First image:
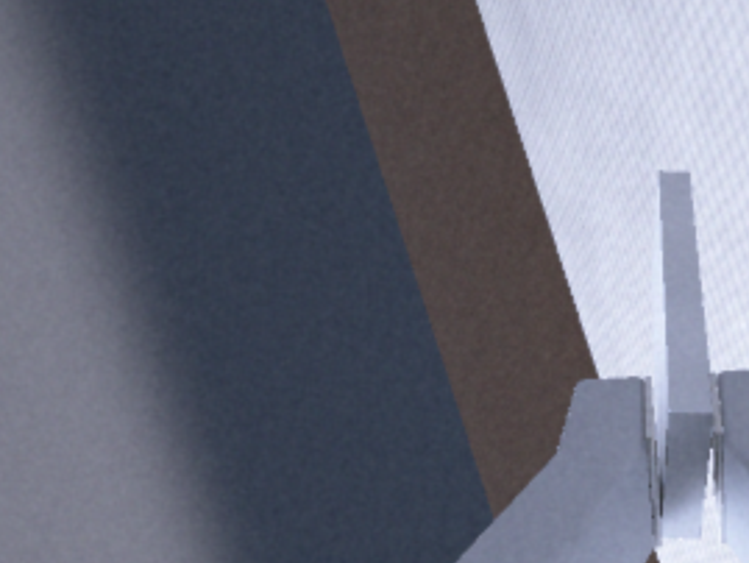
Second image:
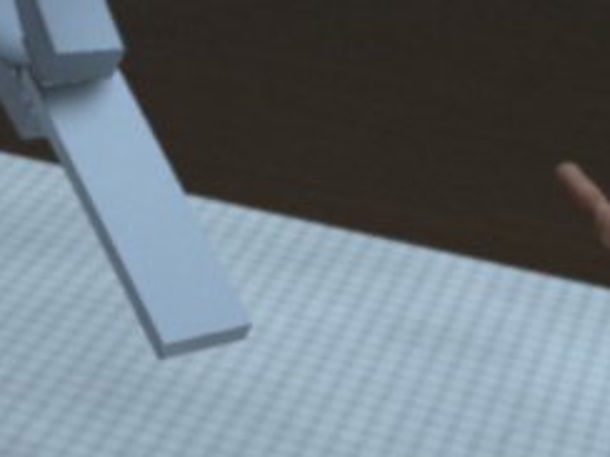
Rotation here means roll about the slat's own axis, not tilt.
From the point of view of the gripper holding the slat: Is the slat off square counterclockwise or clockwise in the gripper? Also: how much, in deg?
7° clockwise
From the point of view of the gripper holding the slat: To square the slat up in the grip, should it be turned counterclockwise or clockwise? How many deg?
7° counterclockwise
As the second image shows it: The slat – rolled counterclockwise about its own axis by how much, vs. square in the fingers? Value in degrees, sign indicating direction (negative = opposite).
+7
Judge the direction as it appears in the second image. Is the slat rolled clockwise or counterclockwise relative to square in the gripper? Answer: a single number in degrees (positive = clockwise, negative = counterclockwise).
-7
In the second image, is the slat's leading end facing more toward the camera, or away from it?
Toward
